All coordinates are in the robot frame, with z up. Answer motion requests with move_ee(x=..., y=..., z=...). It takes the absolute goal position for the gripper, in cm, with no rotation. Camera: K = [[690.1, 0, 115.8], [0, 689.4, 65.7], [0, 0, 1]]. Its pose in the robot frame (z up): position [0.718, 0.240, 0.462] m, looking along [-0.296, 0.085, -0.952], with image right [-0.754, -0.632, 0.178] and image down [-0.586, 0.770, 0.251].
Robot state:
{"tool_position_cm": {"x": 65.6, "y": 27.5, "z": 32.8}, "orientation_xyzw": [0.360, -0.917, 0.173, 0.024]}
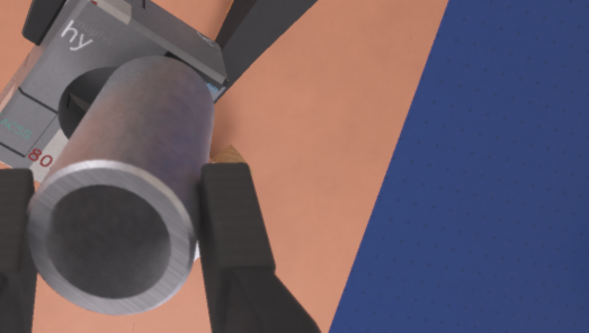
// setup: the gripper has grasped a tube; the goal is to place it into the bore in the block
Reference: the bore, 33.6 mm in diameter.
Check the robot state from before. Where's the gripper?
{"x": 65.6, "y": 27.5, "z": 32.8}
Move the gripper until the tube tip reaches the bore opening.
move_ee(x=66.1, y=28.5, z=31.6)
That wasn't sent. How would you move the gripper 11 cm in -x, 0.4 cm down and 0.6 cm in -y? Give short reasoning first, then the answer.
Now at {"x": 65.6, "y": 27.5, "z": 32.8}
Move by {"x": -11.0, "y": -0.6, "z": -0.4}
x: 65.6 - 11.0 = 54.6
y: 27.5 - 0.6 = 26.9
z: 32.8 - 0.4 = 32.4
Final answer: move_ee(x=54.6, y=26.9, z=32.4)
